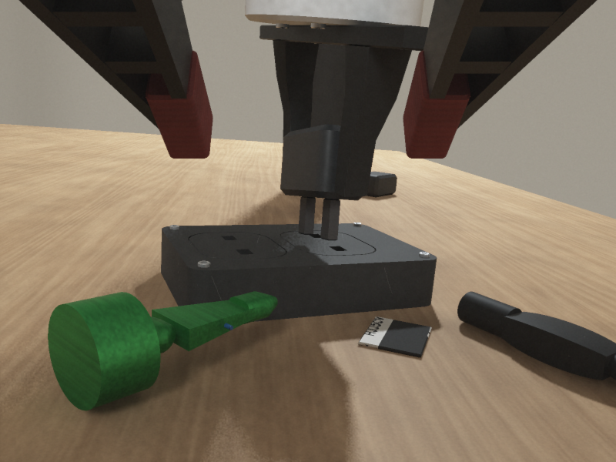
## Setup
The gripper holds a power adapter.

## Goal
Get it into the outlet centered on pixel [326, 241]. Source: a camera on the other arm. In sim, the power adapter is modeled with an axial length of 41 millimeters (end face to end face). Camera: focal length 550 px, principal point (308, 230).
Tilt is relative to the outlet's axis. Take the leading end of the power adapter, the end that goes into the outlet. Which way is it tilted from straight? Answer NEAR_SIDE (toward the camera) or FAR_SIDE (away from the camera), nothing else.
NEAR_SIDE
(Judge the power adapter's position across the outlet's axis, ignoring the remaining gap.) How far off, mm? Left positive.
4.2 mm
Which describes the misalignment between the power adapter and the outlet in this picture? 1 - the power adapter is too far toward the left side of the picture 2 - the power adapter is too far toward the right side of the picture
1
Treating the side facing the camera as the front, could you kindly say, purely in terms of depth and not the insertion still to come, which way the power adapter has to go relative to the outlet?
Toward the back
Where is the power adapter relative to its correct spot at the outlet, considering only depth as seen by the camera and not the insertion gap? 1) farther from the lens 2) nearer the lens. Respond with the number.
2
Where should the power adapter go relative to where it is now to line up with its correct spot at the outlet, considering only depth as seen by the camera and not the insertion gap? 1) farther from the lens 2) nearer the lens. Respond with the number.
1
